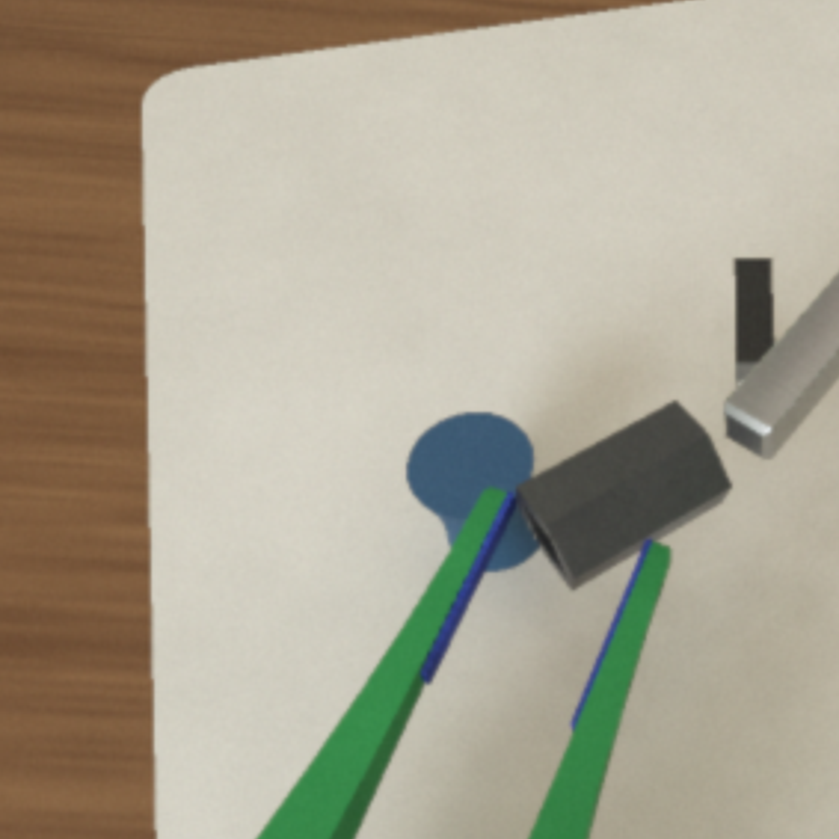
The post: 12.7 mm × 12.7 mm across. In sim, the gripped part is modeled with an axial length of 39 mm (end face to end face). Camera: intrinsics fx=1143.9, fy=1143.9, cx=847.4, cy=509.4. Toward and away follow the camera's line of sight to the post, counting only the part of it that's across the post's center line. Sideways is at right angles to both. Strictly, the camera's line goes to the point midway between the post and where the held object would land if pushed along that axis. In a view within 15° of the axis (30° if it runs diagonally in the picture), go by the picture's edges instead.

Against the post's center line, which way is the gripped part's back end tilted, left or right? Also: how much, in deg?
left, 19 deg
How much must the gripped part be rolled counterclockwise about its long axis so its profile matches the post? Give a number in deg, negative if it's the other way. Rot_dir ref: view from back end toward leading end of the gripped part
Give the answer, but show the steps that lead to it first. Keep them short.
Across its leading end, its midline runs from (671, 420) to (731, 484)
Matched to the post, that would run from (669, 413) to (732, 491)
So it's rolled about 12° counterclockwise
Answer: -12
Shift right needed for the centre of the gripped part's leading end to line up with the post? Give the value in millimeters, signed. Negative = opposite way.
4.9
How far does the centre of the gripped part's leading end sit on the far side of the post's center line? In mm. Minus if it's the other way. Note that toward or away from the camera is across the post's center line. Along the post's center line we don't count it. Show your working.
Leading end at (700, 451), post at (743, 435)
Gap along the axis ≈ 4.3 mm
Pushed straight on, it lands at (712, 438)
Its miss has a component of 22.6 px to the far side
Scale that way ≈ 1.92 px/mm
Offset = 22.6 / 1.92 = 11.8 mm
Answer: 11.8
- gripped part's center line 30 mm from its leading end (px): (581, 518)
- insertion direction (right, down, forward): [0.55, -0.71, 0.44]
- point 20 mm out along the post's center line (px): (687, 502)
